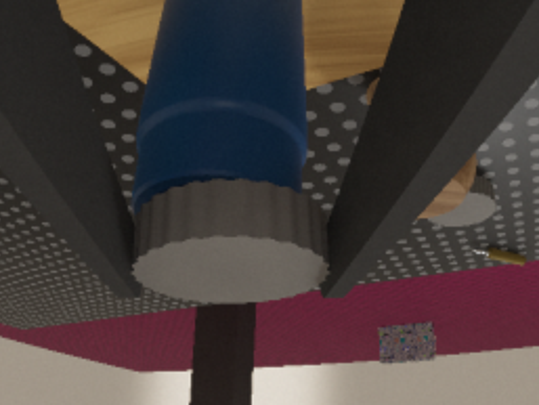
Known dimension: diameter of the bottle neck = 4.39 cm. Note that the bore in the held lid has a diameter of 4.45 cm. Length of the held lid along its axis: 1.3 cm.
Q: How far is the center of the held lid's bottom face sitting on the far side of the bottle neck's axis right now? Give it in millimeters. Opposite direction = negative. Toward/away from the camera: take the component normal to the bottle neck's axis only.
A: 1
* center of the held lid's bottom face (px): (230, 227)
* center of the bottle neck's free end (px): (216, 217)
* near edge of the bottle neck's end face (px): (217, 175)
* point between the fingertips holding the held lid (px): (230, 276)
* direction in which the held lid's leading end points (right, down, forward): [0.00, -0.96, 0.29]
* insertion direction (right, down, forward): [0.06, -0.95, 0.29]
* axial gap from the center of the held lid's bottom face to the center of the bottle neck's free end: 2 mm
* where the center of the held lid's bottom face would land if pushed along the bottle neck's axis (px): (231, 219)
